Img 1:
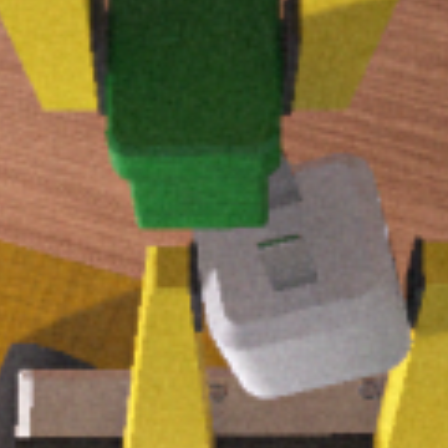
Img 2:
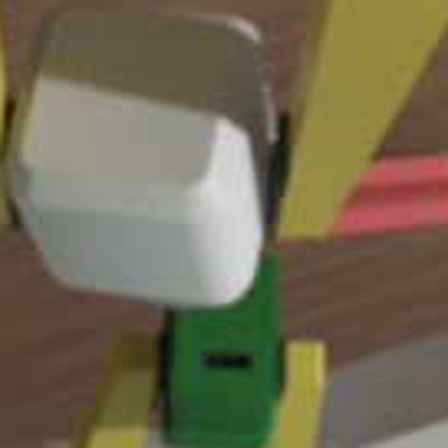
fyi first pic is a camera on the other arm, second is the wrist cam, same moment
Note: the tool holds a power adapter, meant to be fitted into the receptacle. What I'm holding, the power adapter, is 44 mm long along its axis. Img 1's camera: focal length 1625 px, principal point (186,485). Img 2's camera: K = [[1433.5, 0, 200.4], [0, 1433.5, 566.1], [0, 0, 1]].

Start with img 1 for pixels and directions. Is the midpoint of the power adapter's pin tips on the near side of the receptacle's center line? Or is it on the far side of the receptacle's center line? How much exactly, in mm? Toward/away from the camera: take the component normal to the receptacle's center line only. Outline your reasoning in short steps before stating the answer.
Img 1: tip at (269,198), receptacle at (202,138)
Img 2: tip at (179,263), receptacle at (227,322)
Let g be the gap along the axis, d the offset away from img 1's camera, and s the offset to the right in img 1
s ≈ 8.3 mm
In img 1 it looks 8.7 mm out along the axis: 0.45 g - 0.89 d + 0.04 s = 8.7
In img 2 it looks 7.0 mm out along the axis: 0.41 g + 0.91 d - 0.1 s = 7.0
Solving: g = 18.8 mm, d = 0.1 mm
Final answer: 0.1 mm to the far side

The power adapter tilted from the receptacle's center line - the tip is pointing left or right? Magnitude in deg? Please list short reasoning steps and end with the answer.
Tip at (269,198)
30 mm back along its center line: (303,281)
If it were straight, that would be at (269,281)
The difference has a component of 34.1 px right
At about 6.59 px/mm, that's 34.1 / 6.59 = 5.2 mm
Its back end leans asin(5.2 / 30) = 10° that way, so its tip points left
Final answer: 10° left

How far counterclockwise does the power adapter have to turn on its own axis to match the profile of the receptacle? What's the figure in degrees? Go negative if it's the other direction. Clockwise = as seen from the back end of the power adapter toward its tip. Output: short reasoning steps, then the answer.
Across its tip, its midline runs from (247,204) to (292,193)
Matched to the receptacle, that would run from (246,200) to (292,196)
So it's rolled about 10° clockwise
Final answer: 10

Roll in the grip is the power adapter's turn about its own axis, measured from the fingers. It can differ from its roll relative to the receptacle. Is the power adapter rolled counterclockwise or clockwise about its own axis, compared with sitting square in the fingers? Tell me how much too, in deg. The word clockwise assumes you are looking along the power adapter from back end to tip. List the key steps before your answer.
Across its tip, its midline runs from (247,204) to (292,193)
Square in the fingers, that would run from (246,200) to (292,196)
So it's rolled about 10° clockwise
Final answer: 10° clockwise
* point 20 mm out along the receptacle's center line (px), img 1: (208,205)
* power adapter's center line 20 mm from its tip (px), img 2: (158,196)
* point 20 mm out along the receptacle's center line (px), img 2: (237,265)
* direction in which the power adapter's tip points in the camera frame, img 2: [0.12, 0.24, 0.96]
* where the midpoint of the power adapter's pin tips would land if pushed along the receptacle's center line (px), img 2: (174,318)
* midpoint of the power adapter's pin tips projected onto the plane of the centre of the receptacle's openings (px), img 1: (269,134)

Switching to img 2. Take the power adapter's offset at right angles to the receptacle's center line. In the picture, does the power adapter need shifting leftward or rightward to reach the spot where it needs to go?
It needs shifting rightward.

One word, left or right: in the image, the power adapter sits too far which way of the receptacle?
left
